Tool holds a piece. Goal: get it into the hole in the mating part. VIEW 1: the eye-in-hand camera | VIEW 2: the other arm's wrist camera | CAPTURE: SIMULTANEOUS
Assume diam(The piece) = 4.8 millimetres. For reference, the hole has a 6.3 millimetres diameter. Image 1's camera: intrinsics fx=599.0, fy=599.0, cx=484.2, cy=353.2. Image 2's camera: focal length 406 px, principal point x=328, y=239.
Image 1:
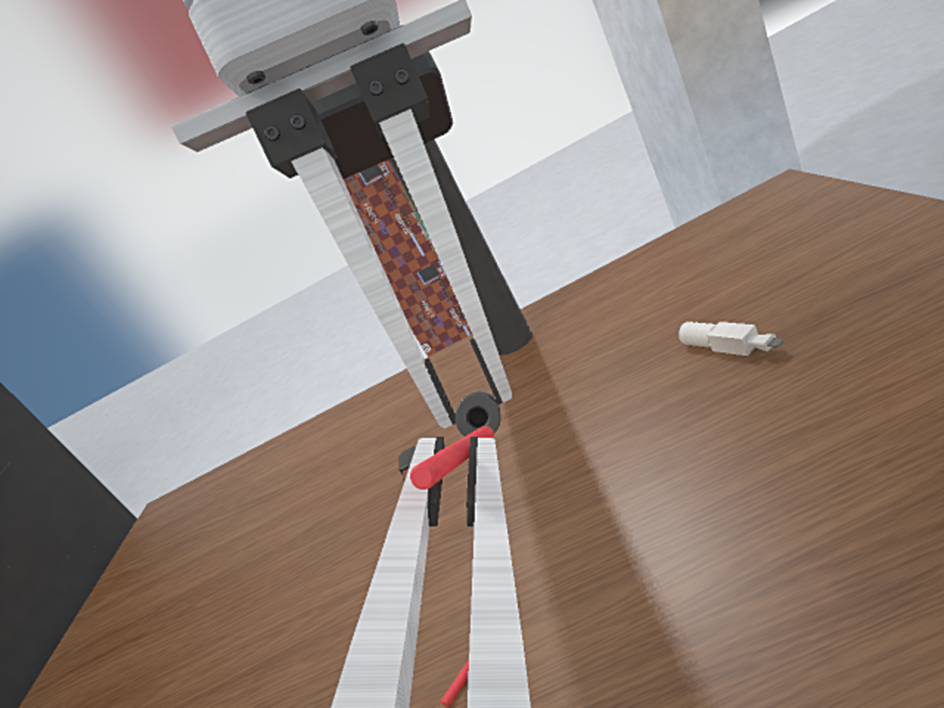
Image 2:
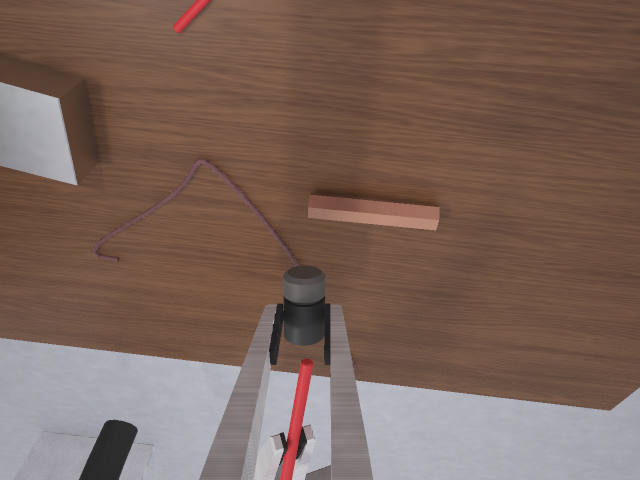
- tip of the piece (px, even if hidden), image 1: x=485, y=434
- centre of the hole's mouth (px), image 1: x=477, y=417
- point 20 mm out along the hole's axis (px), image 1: x=475, y=425
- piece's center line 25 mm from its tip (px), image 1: x=467, y=446
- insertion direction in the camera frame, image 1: [0.01, 0.01, 1.00]
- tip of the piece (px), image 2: x=307, y=361
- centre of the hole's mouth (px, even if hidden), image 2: x=304, y=334
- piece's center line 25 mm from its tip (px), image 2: x=297, y=418
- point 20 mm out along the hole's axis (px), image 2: x=304, y=382
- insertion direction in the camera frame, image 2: [0.02, -0.95, -0.32]
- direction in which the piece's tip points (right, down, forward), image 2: [0.17, -0.95, -0.25]
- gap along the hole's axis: 13.8 mm
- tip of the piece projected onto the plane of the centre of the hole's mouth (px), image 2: x=307, y=328
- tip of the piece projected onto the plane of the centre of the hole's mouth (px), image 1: x=486, y=428
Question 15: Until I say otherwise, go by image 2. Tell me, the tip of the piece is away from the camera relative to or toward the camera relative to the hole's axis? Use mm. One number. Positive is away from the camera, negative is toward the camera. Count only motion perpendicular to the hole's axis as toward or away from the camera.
4.1
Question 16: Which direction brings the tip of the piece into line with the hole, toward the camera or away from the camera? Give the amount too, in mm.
4.1 mm toward
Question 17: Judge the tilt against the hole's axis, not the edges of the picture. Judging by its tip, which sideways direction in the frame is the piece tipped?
Right
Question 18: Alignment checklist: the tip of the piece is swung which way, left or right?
right
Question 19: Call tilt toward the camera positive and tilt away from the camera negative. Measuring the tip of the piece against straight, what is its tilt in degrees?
-4°
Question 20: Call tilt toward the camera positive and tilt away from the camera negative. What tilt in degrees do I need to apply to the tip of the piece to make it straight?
+4°
